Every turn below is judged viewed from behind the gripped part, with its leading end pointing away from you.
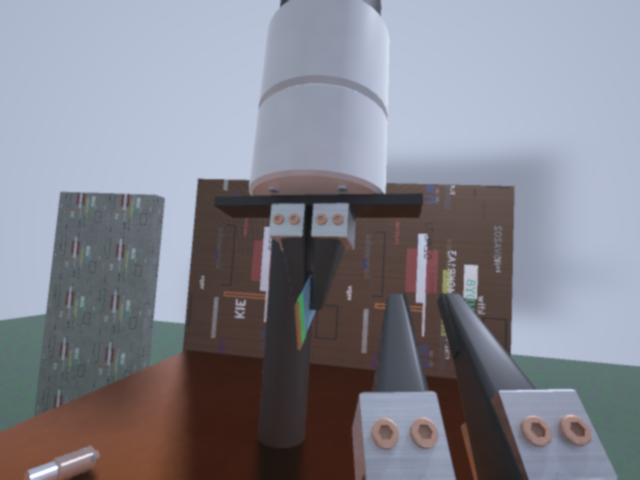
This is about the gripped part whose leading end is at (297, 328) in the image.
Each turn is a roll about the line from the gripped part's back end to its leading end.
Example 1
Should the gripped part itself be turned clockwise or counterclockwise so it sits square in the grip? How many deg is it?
2° clockwise
